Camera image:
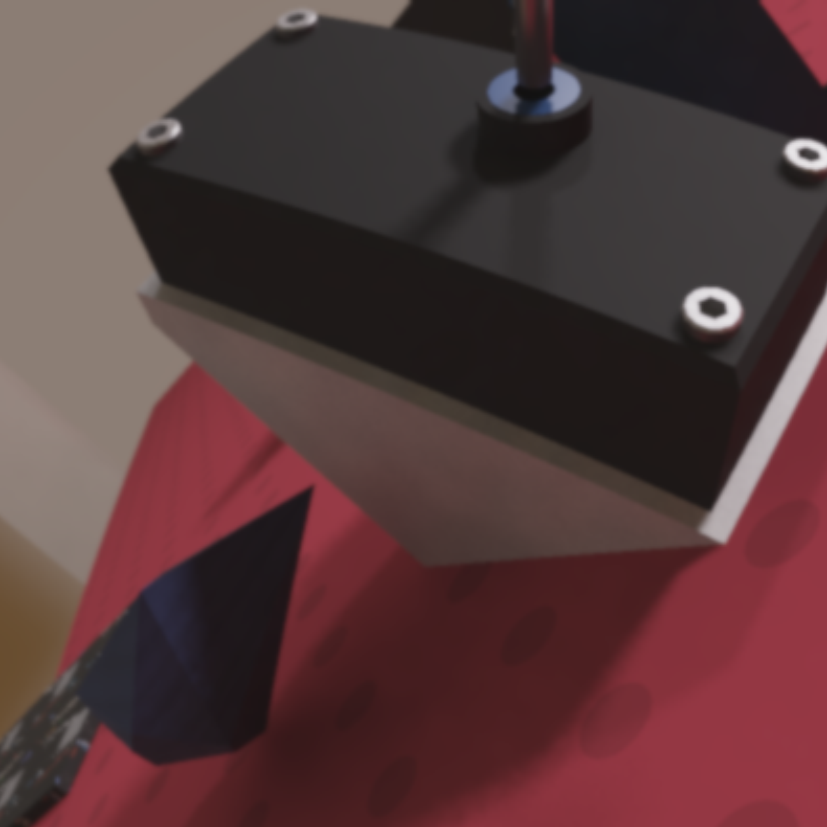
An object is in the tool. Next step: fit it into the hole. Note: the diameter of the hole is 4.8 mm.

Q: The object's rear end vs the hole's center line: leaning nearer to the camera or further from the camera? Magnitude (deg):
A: nearer, 2.8°
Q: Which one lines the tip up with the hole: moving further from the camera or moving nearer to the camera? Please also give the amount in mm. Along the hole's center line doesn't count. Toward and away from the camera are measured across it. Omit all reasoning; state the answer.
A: further, 1 mm
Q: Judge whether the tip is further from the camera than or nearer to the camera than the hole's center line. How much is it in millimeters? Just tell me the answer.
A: nearer, 1 mm
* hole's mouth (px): (533, 89)
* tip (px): (534, 81)
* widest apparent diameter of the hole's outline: 43 px
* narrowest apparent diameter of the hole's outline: 23 px
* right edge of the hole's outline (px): (555, 89)
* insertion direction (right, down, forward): [0.02, 0.41, 0.91]
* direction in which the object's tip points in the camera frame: [0.00, 0.36, 0.93]
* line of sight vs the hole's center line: 56.1°
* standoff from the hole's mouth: 1 mm
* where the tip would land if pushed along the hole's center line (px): (535, 92)
